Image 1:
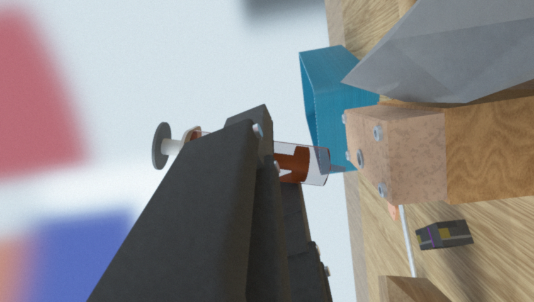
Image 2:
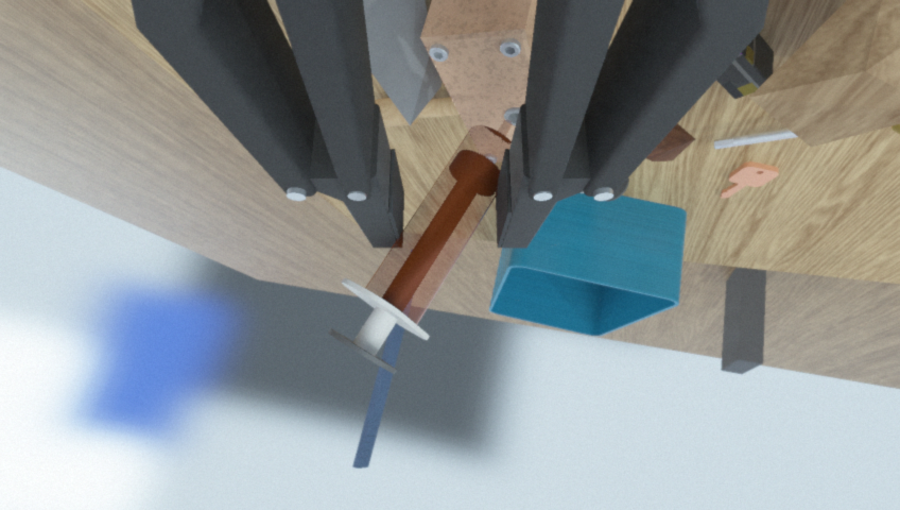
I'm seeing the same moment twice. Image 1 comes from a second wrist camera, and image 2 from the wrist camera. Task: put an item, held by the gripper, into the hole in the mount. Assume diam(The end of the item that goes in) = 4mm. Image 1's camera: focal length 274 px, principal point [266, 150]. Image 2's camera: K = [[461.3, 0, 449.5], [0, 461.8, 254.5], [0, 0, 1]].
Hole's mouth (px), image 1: [358, 159]
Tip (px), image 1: [344, 169]
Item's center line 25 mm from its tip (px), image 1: [298, 163]
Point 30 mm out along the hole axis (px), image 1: [307, 166]
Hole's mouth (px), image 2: [517, 118]
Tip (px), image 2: [508, 122]
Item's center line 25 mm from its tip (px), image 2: [474, 175]
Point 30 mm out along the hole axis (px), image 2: [503, 184]
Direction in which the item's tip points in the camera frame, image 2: [0.51, -0.82, 0.24]
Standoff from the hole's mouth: 11 mm
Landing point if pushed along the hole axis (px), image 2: [514, 98]
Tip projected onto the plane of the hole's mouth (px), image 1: [365, 166]
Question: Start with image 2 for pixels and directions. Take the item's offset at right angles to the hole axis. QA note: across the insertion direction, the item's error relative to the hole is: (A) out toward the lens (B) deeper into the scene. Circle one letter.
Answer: A
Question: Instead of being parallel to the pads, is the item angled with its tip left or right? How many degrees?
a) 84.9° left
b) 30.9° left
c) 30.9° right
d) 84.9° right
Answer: c
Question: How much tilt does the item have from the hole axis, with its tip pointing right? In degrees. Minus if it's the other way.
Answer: 17.7
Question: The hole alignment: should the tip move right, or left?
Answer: Right
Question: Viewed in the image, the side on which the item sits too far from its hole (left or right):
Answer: Left
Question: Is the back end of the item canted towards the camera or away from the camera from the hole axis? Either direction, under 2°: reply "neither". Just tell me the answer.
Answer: neither
